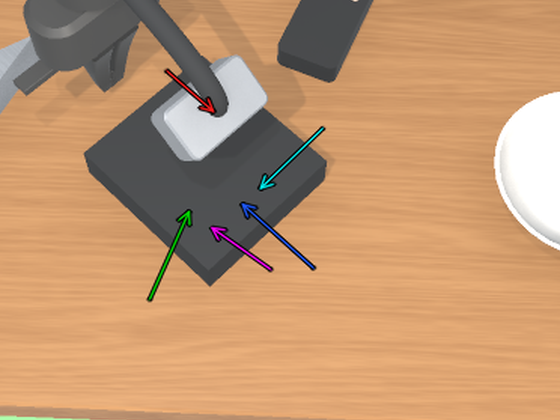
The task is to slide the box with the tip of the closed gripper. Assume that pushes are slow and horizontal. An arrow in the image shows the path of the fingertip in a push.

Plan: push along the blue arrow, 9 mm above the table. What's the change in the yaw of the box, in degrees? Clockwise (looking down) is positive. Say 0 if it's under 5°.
0
